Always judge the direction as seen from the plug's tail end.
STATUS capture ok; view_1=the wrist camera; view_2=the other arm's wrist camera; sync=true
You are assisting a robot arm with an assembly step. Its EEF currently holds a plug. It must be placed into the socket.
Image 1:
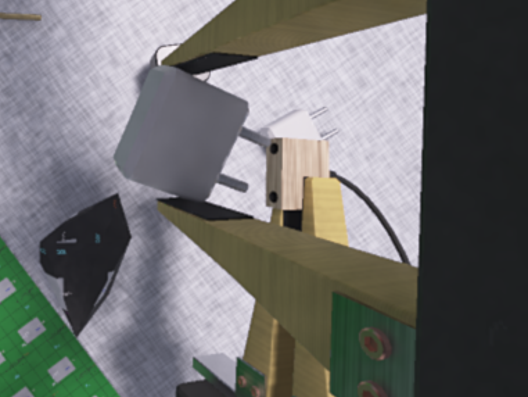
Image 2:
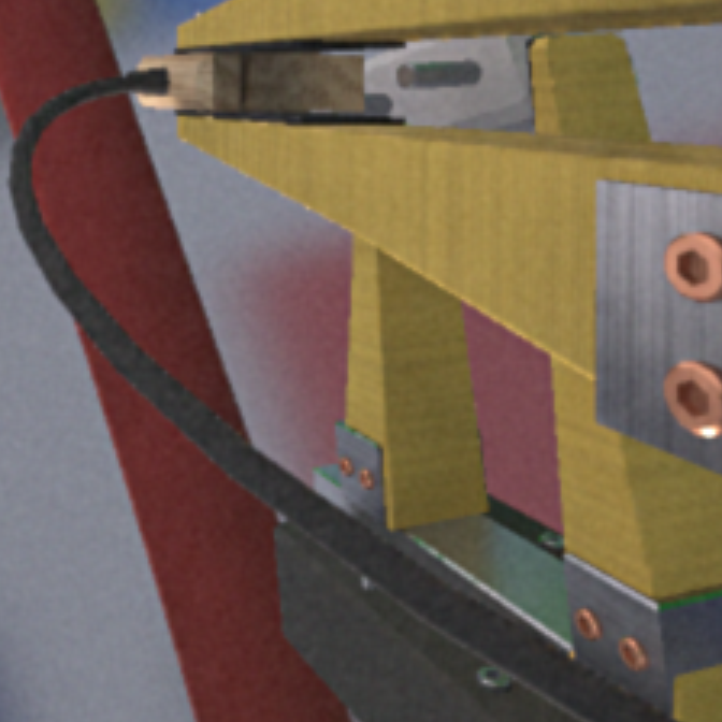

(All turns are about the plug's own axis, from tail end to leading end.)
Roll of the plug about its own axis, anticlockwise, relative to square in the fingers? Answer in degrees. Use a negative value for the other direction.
-14
